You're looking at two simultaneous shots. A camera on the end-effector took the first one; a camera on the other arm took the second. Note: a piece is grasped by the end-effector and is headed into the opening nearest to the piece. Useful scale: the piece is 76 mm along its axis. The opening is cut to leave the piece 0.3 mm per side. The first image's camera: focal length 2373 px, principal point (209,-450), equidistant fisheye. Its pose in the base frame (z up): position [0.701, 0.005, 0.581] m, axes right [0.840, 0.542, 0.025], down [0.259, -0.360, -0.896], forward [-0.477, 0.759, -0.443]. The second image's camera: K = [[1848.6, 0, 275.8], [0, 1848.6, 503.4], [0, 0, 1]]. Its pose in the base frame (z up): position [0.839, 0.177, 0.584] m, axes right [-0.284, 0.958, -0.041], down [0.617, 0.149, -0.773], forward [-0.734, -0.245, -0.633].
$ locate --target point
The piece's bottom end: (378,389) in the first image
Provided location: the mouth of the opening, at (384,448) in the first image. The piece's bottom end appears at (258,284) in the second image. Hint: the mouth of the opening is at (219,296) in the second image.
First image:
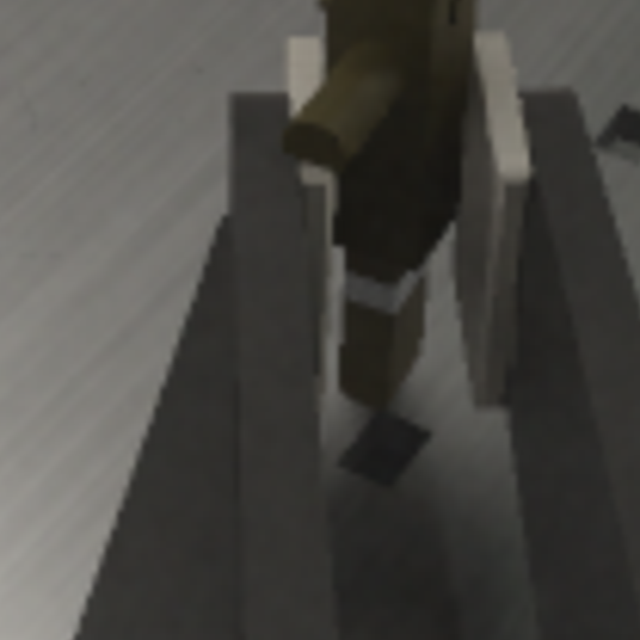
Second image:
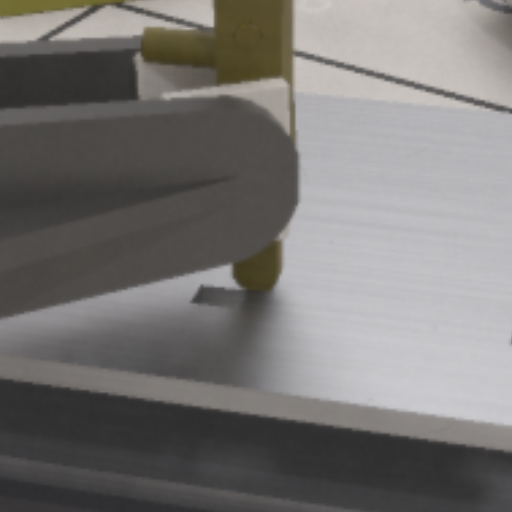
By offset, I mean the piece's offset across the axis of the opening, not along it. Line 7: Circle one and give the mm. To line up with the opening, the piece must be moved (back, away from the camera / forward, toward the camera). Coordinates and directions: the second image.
Forward, toward the camera, 1.4 mm
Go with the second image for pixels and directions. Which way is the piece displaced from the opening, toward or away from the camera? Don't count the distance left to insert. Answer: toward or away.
away
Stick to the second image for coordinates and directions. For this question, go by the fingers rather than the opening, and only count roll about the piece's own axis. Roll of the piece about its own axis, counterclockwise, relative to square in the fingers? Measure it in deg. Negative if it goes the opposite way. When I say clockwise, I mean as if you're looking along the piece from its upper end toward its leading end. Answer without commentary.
-28
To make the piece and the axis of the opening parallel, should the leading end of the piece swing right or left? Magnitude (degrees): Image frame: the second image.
2° right
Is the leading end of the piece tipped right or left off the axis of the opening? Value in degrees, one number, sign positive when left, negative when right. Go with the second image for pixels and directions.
2
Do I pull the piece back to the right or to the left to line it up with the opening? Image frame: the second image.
left
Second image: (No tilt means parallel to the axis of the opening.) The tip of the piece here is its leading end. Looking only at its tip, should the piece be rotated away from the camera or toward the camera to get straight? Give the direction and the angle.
Away from the camera, 2°
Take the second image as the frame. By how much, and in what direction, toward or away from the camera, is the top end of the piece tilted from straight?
2° away from the camera
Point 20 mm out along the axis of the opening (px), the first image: (406,242)
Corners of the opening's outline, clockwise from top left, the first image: (380,408), (434,432), (389,489), (334,464)
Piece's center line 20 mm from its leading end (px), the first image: (393,174)
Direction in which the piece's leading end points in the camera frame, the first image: [-0.01, 0.91, 0.41]
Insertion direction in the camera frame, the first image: [-0.02, 0.90, 0.44]
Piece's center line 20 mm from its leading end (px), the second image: (256,142)
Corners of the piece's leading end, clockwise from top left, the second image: (245,278), (275,281), (271,291), (241,288)
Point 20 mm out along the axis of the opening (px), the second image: (209,156)
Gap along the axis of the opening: 0.0005 m
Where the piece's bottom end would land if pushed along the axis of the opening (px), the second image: (258,288)
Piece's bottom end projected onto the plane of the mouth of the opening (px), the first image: (378,395)
